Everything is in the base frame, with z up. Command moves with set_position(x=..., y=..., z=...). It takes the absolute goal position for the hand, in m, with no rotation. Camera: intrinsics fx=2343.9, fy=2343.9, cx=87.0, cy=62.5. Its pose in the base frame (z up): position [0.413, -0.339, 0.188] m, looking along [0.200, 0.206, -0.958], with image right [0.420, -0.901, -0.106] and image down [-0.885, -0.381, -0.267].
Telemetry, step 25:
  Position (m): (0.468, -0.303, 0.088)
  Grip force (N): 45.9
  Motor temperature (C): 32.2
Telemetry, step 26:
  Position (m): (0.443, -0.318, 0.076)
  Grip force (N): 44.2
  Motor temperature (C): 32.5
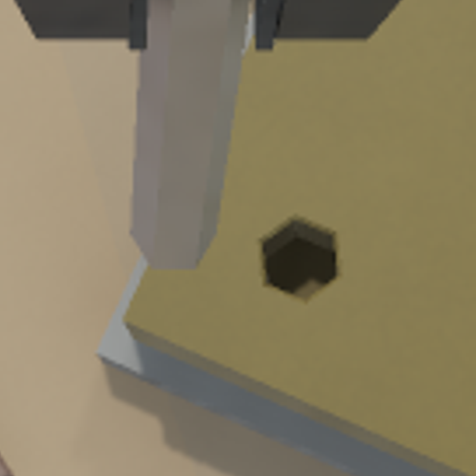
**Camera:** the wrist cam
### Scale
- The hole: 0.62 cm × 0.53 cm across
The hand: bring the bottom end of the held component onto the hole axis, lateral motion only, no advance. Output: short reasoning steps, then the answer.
Now at (0.443, -0.318, 0.076)
Move by (0.006, -0.006, 0.000)
x: 0.443 + 0.006 = 0.449
y: -0.318 - 0.006 = -0.324
z: 0.076 + 0.000 = 0.076
=> set_position(x=0.449, y=-0.324, z=0.076)

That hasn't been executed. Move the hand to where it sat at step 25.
set_position(x=0.468, y=-0.303, z=0.088)
